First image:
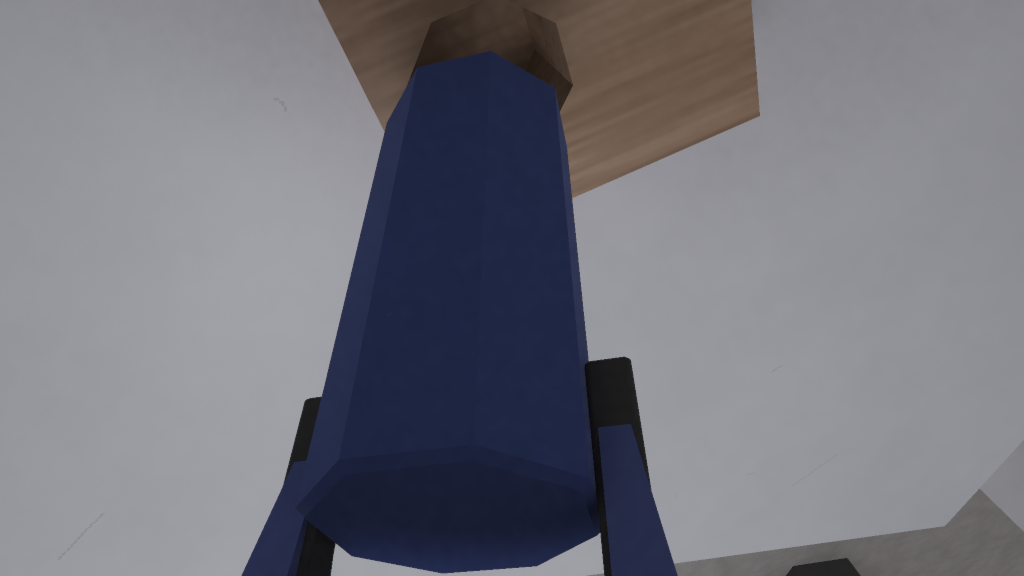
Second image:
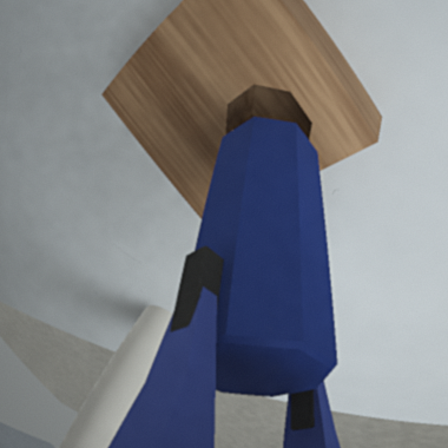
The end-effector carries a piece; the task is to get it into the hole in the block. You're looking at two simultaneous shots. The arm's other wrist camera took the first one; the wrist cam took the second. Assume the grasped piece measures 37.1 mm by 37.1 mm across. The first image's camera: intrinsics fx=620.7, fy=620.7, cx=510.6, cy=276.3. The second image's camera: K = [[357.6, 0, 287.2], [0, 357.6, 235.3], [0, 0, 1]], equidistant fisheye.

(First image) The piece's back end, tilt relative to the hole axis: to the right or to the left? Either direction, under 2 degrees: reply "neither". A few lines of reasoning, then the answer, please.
Tip at (478, 132)
50 mm back along its center line: (468, 304)
If it were straight, that would be at (545, 249)
The difference has a component of 74.1 px to the left
At about 6.0 px/mm, that's 74.1 / 6.0 = 12.4 mm
Its back end leans asin(12.4 / 50) = 14° that way, so its tip points to the right
=> Left
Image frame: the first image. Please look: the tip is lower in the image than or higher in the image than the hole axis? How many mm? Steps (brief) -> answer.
Tip at (478, 132), hole at (492, 86)
Gap along the axis ≈ 16.9 mm
Pushed straight in, it lands at (463, 106)
Its miss has a component of 16.8 px toward the bottom of the picture
Scale that way ≈ 4.05 px/mm
Offset = 16.8 / 4.05 = 4.1 mm
=> 4.1 mm lower
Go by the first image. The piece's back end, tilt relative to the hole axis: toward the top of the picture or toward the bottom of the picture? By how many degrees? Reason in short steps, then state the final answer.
Tip at (478, 132)
50 mm back along its center line: (468, 304)
If it were straight, that would be at (545, 249)
The difference has a component of 53.2 px toward the bottom of the picture
At about 4.99 px/mm, that's 53.2 / 4.99 = 10.7 mm
Its back end leans asin(10.7 / 50) = 12° that way, so its tip points toward the top of the picture
=> 12 degrees down
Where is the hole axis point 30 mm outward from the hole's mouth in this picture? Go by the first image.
(525, 133)
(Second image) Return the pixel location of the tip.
(267, 158)
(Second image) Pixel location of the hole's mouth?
(266, 129)
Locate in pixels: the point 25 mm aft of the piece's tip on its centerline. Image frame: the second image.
(264, 200)
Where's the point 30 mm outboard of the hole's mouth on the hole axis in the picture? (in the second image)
(239, 157)
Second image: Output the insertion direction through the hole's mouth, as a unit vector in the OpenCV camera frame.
[0.28, -0.59, 0.76]
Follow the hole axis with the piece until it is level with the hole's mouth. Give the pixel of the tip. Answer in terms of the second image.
(280, 142)
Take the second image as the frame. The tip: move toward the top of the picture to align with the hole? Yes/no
Yes
